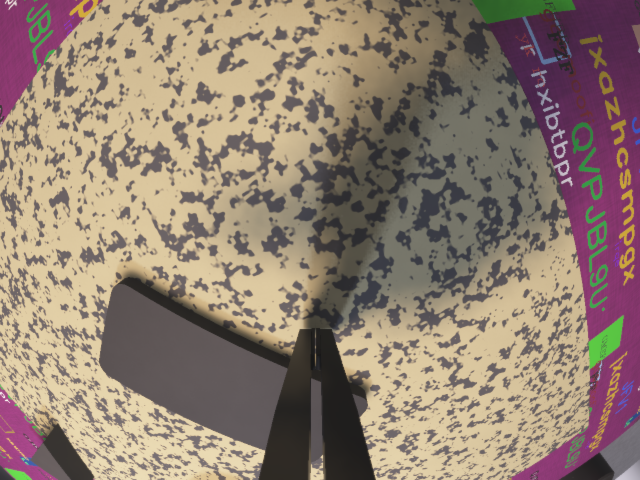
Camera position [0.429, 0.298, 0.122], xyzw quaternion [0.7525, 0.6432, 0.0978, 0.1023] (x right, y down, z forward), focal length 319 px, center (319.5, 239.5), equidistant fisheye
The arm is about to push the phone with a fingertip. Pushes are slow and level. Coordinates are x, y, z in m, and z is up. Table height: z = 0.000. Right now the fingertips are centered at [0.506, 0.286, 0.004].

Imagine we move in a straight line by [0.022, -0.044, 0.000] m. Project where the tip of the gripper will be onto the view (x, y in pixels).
[235, 380]

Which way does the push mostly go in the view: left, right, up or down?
left

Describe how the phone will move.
It slides along with almost no turn.
